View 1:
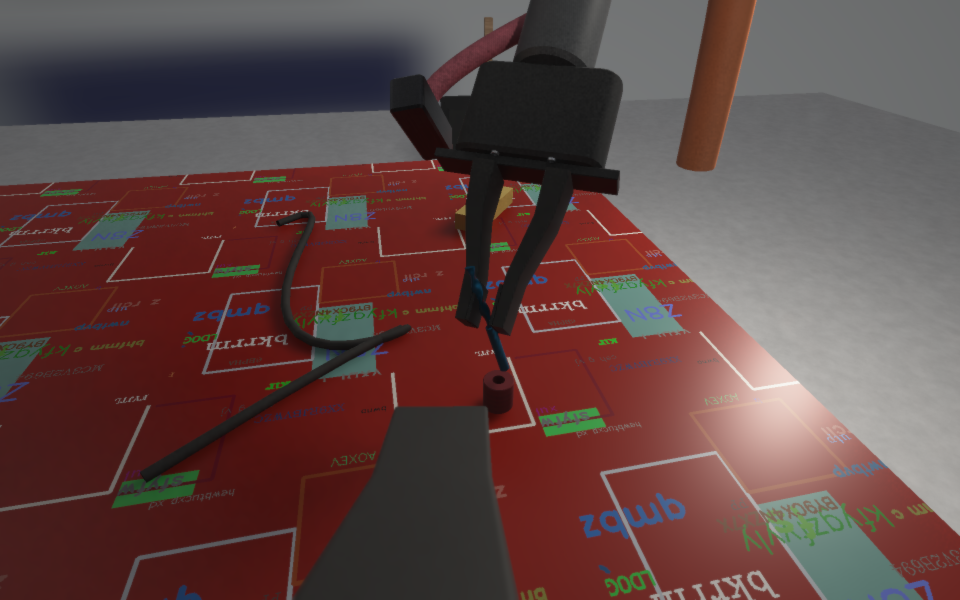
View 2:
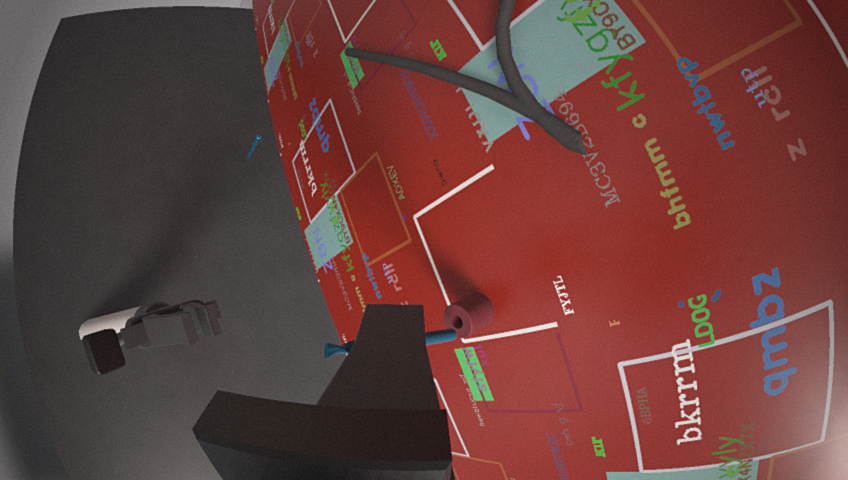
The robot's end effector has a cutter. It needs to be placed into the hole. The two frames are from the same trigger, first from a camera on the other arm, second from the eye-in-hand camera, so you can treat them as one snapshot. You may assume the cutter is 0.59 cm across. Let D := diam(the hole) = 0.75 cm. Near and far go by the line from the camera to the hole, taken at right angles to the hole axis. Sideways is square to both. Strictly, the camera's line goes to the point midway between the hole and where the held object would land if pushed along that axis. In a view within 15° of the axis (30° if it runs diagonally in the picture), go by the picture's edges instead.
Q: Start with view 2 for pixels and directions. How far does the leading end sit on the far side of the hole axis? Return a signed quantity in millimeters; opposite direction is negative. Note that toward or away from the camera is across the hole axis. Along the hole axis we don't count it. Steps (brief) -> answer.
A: View 2: leading end at x=452, y=334, hole at x=456, y=321
View 1: leading end at x=505, y=369, hole at x=498, y=379
Let g be the gap along the axis, d the offset away from view 2's camera, and s the offset downward in view 2
s ≈ 4.1 mm
In view 2 it looks 4.7 mm out along the axis: 0.74 g + 0.68 d - 0.01 s = 4.7
In view 1 it looks 6.3 mm out along the axis: 0.74 g - 0.6 d + 0.31 s = 6.3
Solving: g = 6.6 mm, d = -0.2 mm
Answer: -0.2

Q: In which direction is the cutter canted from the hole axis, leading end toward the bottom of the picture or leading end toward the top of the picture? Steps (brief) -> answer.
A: Leading end at x=452, y=334
50 mm back along its center line: x=370, y=346
If it were straight, that would be at x=367, y=381
The difference has a component of 29.6 px toward the top of the picture
At about 2.62 px/mm, that's 29.6 / 2.62 = 11.3 mm
Its tail end leans asin(11.3 / 50) = 13° that way, so its leading end points toward the bottom of the picture
Answer: Down

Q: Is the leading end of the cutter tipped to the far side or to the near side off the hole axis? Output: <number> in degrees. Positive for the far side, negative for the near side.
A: 13

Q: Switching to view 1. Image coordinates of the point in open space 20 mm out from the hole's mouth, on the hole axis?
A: x=499, y=353

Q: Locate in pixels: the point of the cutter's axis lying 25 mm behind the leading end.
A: x=492, y=334

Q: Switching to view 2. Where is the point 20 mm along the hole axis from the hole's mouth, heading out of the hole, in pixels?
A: x=428, y=337

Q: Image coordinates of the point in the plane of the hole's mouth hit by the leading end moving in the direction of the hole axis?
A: x=461, y=328

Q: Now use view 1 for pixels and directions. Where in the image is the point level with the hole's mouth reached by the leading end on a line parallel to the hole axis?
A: x=504, y=377
